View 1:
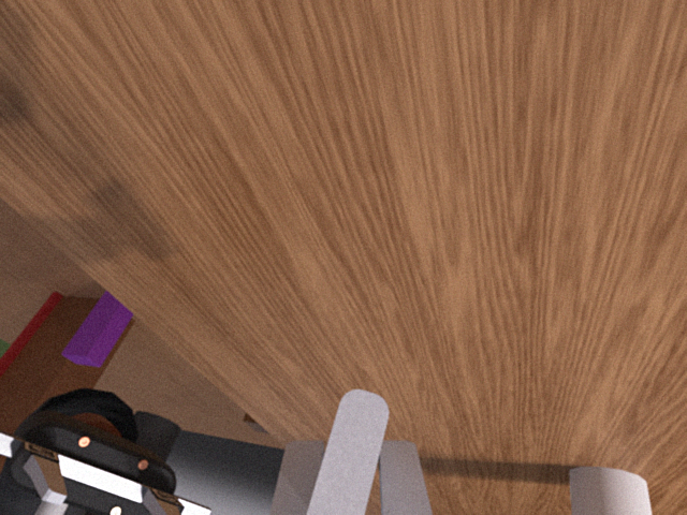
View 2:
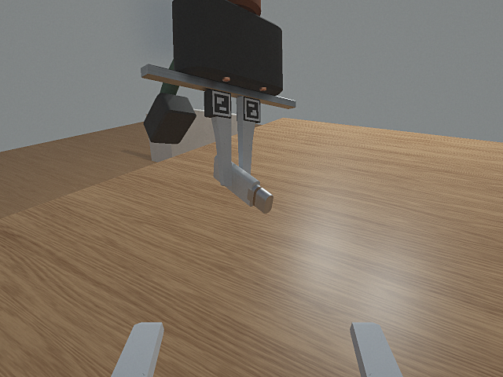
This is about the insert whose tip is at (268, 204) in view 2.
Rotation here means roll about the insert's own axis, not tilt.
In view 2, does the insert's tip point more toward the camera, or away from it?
toward

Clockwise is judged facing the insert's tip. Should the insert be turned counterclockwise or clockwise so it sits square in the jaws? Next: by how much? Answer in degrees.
clockwise, 17°
